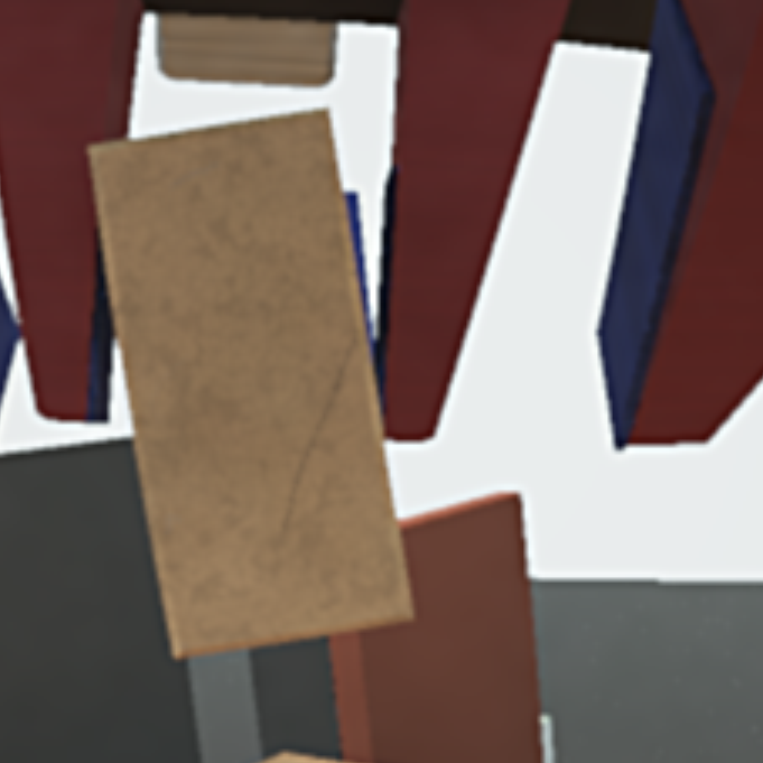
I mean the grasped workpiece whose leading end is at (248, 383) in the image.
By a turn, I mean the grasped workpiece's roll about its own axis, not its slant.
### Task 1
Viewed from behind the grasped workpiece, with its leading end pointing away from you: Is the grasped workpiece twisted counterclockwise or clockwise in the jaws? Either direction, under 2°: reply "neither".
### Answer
Clockwise

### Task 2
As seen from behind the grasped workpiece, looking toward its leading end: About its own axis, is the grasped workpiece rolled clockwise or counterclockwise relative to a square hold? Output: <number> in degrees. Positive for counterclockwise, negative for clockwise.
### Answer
-12.7
